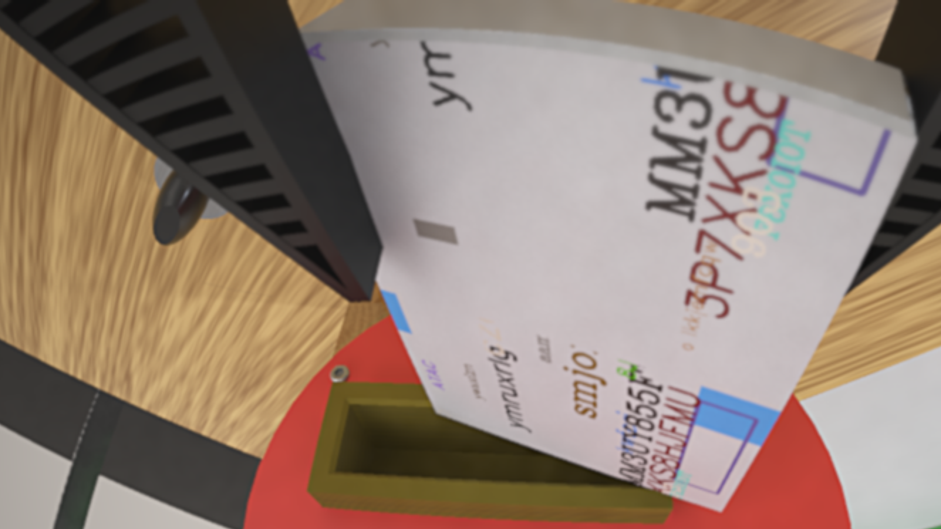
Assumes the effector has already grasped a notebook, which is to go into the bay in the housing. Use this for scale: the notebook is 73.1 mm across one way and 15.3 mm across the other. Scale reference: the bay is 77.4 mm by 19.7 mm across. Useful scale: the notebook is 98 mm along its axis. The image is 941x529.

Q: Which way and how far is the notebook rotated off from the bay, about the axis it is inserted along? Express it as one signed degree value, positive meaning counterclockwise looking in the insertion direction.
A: -21°
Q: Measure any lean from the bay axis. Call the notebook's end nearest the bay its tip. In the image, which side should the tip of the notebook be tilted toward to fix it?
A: Left
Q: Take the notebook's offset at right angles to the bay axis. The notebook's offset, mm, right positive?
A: 23.3 mm
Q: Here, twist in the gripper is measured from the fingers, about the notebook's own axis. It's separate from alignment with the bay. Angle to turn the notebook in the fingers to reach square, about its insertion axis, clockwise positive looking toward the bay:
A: -21°
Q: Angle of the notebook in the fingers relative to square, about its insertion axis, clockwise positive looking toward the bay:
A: +21°
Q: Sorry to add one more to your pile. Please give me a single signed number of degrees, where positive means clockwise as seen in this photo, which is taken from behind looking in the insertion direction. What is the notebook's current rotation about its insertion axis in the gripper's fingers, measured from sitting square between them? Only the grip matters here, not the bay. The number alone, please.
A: 21
